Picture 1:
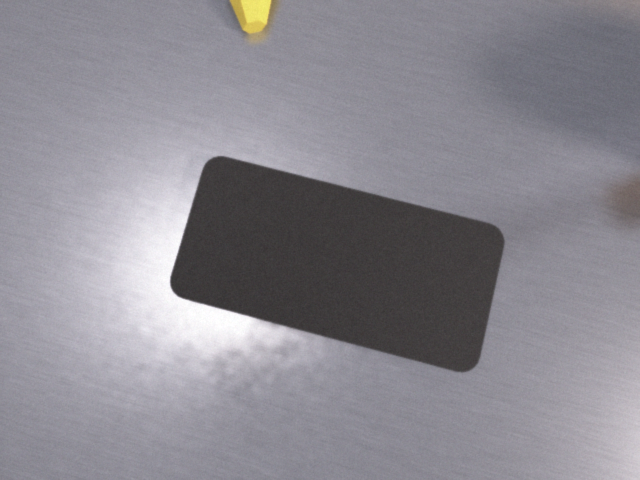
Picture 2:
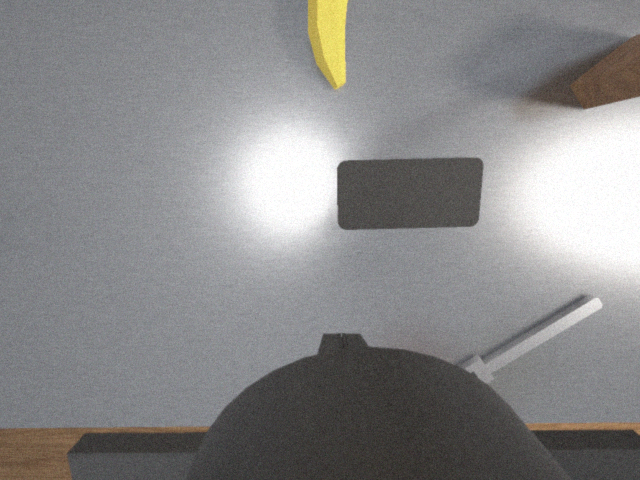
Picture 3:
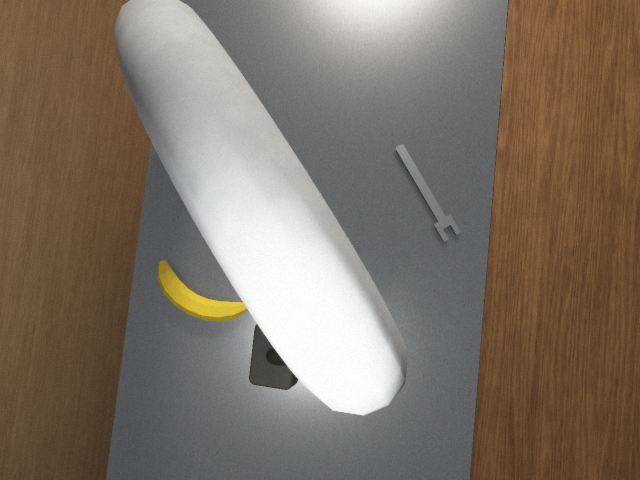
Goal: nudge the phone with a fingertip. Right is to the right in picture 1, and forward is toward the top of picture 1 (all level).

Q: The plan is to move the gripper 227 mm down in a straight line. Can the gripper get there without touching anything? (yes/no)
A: no
